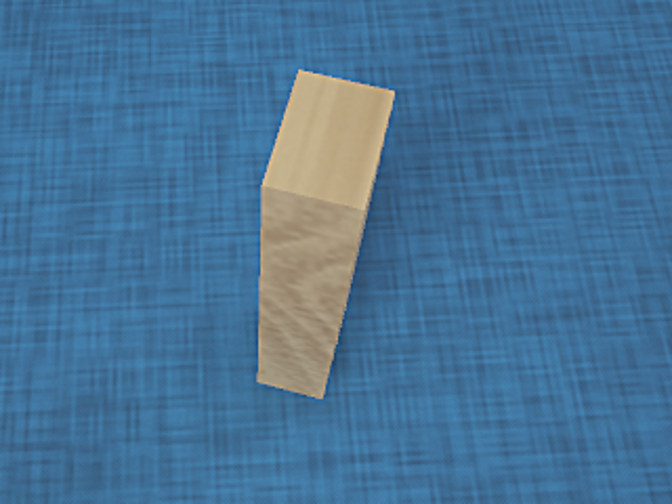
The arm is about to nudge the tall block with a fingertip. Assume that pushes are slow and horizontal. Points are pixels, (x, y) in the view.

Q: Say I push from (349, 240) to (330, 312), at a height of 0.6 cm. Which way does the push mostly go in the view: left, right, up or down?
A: down

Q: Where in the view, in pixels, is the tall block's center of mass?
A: (312, 265)

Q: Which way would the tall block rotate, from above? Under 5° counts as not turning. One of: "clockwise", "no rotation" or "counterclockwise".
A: clockwise
